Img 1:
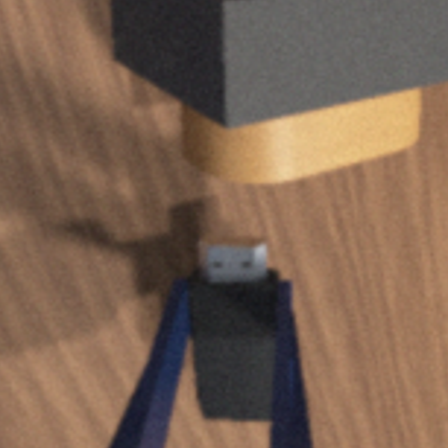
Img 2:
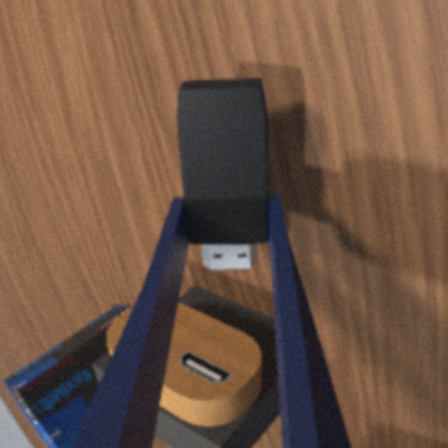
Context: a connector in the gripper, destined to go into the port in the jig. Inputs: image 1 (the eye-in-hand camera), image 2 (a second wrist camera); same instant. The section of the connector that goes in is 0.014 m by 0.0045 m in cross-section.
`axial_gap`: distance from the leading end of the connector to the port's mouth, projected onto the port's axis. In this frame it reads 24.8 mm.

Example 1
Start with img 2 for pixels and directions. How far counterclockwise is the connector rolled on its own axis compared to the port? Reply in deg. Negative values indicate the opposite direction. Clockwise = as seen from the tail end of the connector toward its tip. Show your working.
Across its tip, its midline runs from (203, 264) to (258, 263)
Matched to the port, that would run from (209, 255) to (253, 273)
So it's rolled about 34° counterclockwise
Answer: 34
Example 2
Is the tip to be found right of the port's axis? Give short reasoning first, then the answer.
Tip at (230, 264), port at (203, 368)
Gap along the axis ≈ 24.8 mm
Pushed straight in, it lands at (234, 332)
Its miss has a component of 34.5 px right
Scale that way ≈ 3.66 px/mm
Offset = 34.5 / 3.66 = 9.4 mm
Answer: Yes
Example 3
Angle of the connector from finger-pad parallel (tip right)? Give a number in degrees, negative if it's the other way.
0
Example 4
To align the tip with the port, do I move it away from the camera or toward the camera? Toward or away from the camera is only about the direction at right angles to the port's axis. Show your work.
Img 2: tip at (230, 264), port at (203, 368)
Img 1: tip at (232, 241), port at (264, 157)
Let g be the gap along the axis, d the offset away from img 2's camera, and s the offset to the right in img 2
s ≈ 9.4 mm
In img 2 it looks 25.6 mm out along the axis: 0.66 g + 0.75 d - 0.04 s = 25.6
In img 1 it looks 17.6 mm out along the axis: 0.93 g - 0.37 d - 0.06 s = 17.6
Solving: g = 24.7 mm, d = 12.9 mm
Answer: Toward
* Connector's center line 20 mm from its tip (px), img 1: (235, 319)
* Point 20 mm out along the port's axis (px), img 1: (266, 254)
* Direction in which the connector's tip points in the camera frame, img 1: [0.00, -0.97, -0.25]
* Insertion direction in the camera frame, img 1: [0.00, -0.97, -0.25]
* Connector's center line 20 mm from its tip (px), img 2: (227, 195)
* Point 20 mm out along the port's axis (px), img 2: (196, 314)
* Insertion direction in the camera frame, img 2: [0.04, 0.95, 0.32]
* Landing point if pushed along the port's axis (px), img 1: (227, 131)
